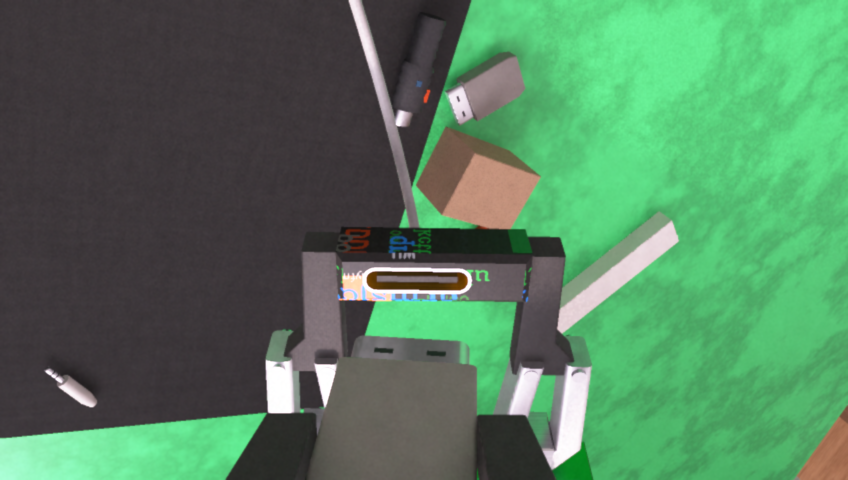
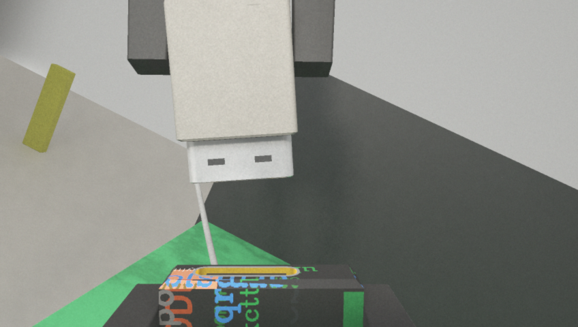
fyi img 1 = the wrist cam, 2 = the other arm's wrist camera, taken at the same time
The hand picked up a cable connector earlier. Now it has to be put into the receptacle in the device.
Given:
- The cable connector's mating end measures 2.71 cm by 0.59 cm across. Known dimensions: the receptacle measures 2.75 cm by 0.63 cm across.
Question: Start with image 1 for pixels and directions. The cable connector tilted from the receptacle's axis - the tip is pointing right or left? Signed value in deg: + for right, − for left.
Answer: 4.3
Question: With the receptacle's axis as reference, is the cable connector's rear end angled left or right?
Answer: left
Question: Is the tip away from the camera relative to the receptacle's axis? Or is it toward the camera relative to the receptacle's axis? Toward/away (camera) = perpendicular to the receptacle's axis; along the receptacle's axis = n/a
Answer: away
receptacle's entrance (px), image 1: (417, 280)
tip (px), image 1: (411, 347)
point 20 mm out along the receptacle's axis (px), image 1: (416, 326)
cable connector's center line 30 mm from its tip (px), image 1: (398, 446)
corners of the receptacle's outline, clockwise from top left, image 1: (365, 270), (468, 271), (467, 291), (366, 290)
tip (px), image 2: (242, 178)
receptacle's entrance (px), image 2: (246, 271)
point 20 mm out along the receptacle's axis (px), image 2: (246, 198)
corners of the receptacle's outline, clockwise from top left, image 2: (197, 267), (295, 267), (297, 275), (193, 275)
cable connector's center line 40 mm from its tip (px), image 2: (230, 22)
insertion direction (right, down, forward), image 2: [-0.01, 1.00, 0.10]
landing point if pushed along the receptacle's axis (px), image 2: (242, 273)
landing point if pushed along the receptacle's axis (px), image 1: (413, 286)
